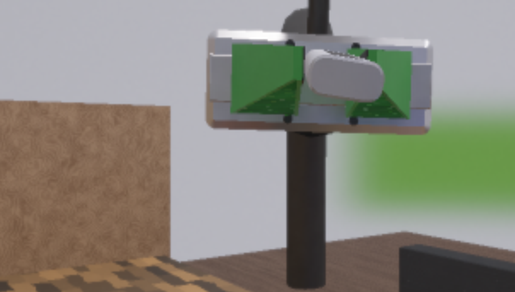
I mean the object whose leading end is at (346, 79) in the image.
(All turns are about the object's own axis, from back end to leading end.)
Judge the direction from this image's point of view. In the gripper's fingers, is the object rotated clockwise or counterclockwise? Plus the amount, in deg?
clockwise, 7 degrees
